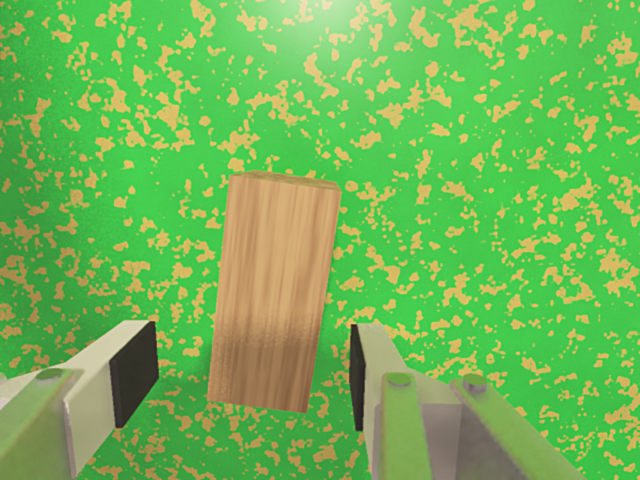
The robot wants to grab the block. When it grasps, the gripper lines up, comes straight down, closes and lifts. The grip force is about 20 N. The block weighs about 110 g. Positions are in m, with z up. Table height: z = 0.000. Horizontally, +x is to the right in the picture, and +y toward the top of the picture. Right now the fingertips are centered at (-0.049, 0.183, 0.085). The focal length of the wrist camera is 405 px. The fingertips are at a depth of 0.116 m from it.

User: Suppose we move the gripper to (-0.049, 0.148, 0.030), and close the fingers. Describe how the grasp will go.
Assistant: It's held firmly, and lifts cleanly.

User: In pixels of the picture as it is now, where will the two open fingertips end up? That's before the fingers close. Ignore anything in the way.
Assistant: (214, 364) and (339, 366)

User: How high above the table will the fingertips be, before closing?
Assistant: 0.030 m
